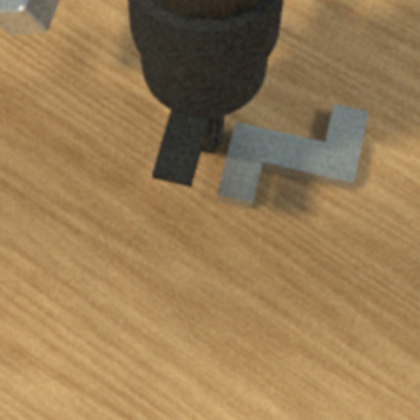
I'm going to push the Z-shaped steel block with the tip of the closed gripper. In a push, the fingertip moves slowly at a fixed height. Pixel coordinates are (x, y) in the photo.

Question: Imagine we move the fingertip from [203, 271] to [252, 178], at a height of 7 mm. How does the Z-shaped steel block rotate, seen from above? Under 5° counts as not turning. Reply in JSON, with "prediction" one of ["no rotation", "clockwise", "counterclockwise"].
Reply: {"prediction": "clockwise"}

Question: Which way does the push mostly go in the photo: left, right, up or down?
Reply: up
